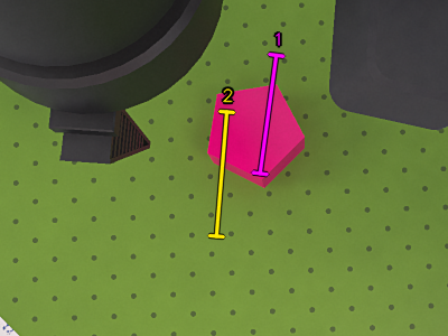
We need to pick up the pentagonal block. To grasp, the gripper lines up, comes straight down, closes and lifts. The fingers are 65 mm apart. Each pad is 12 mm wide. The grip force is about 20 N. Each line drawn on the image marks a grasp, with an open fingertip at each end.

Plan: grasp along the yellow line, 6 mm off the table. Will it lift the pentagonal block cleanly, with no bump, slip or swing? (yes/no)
no
